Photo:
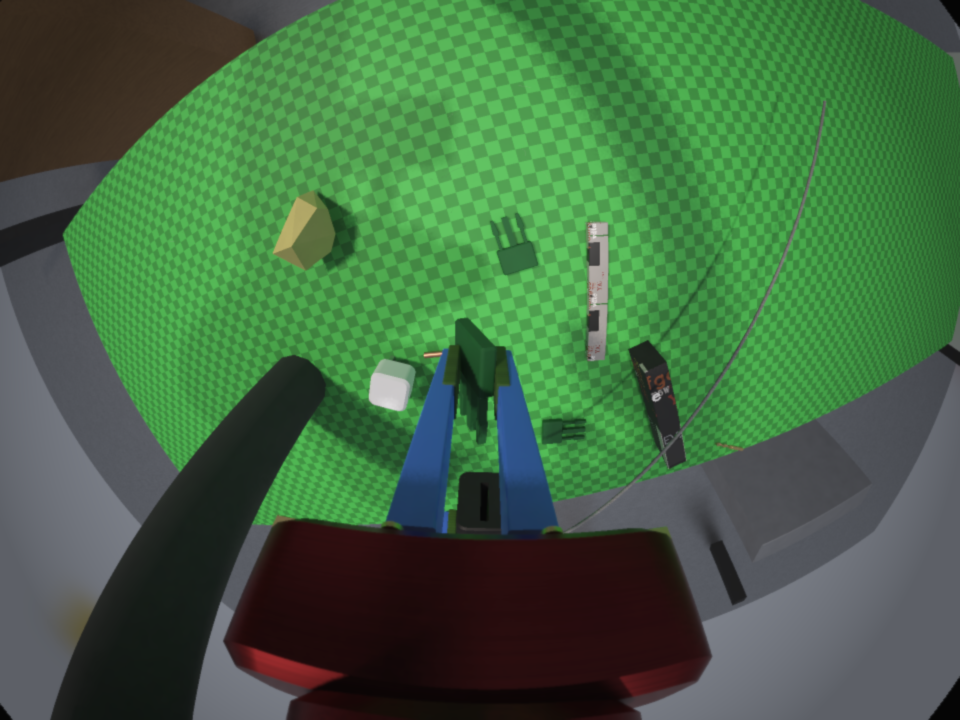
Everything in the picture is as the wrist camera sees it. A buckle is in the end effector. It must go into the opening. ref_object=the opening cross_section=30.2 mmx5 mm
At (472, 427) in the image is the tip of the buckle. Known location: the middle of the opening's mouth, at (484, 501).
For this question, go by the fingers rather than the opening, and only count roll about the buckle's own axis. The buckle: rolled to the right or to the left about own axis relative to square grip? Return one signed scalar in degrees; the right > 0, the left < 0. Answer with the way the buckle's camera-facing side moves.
22

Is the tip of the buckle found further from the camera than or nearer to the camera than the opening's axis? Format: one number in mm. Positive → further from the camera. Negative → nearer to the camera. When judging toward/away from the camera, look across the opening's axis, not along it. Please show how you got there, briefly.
Tip at (472, 427), opening at (484, 501)
Gap along the axis ≈ 56.9 mm
Pushed straight in, it lands at (470, 500)
Its miss has a component of 0.3 px further from the camera
Scale that way ≈ 1.28 px/mm
Offset = 0.3 / 1.28 = 0.2 mm
Answer: 0.2

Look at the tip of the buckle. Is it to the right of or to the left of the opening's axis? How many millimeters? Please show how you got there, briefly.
Tip at (472, 427), opening at (484, 501)
Gap along the axis ≈ 56.9 mm
Pushed straight in, it lands at (470, 500)
Its miss has a component of 14.1 px to the left
Scale that way ≈ 1.7 px/mm
Offset = 14.1 / 1.7 = 8.3 mm
Answer: Left, 8.3 mm

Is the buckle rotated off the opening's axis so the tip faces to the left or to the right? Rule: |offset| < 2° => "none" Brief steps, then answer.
Tip at (472, 427)
50 mm back along its center line: (474, 334)
If it were straight, that would be at (474, 334)
The difference has a component of 0.0 px to the right
At about 2.37 px/mm, that's 0.0 / 2.37 = 0.0 mm
Its rear end leans asin(0.0 / 50) = 0° that way
Answer: none

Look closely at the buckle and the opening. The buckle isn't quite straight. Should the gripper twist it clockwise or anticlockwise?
clockwise

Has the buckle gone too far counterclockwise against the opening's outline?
Yes
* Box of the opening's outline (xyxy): [480, 482, 489, 521]
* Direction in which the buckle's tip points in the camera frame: [-0.02, 0.89, 0.47]
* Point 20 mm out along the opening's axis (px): (486, 478)
